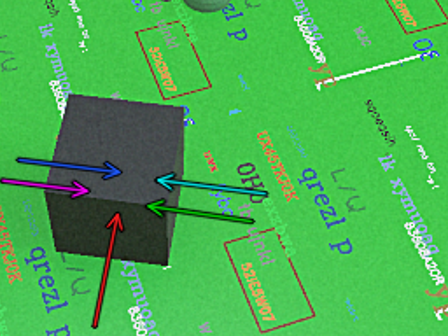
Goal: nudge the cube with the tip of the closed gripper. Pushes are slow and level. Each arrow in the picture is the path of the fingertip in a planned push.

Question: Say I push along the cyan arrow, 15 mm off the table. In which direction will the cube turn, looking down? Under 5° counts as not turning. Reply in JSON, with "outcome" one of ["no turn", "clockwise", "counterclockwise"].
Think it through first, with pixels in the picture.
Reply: The push goes from [265, 193] to [158, 180].
In the picture, it goes mostly left.
The center of mass is at [118, 180]. Projected to the push's height, it's at [120, 195].
The push's line passes above the center of mass.
Pushing left, above the center of mass, turns it counterclockwise.
Answer: {"outcome": "counterclockwise"}
